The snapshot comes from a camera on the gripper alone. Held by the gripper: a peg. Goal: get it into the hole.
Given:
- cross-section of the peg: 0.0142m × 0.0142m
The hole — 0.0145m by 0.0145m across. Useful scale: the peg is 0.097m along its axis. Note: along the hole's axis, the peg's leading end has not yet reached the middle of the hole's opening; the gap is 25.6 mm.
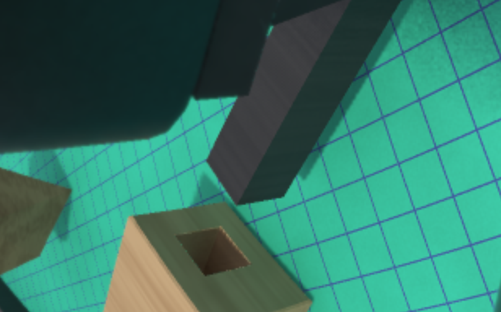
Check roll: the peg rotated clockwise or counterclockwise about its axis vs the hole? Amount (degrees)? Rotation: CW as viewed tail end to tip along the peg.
0°
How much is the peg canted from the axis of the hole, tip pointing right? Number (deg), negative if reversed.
-5
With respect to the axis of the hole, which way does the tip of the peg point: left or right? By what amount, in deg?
Left, 5°
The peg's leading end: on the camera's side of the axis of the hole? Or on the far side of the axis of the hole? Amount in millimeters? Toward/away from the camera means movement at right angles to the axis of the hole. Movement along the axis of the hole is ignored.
Camera's side, 1.8 mm
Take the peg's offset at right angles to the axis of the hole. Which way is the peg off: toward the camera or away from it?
Toward the camera, 1.8 mm.
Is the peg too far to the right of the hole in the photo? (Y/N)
Y
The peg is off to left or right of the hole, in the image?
Right
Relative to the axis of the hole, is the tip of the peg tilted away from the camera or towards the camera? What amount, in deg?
Away, 5°
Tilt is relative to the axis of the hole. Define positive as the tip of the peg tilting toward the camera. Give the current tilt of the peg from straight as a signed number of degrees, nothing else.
-5
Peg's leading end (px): [244, 179]
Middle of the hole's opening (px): [213, 249]
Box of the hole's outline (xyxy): [175, 226, 250, 275]
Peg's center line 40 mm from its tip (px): [318, 44]
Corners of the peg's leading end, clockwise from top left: [205, 160], [252, 155], [283, 197], [236, 206]
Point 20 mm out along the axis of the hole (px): [235, 191]
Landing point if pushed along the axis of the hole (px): [214, 255]
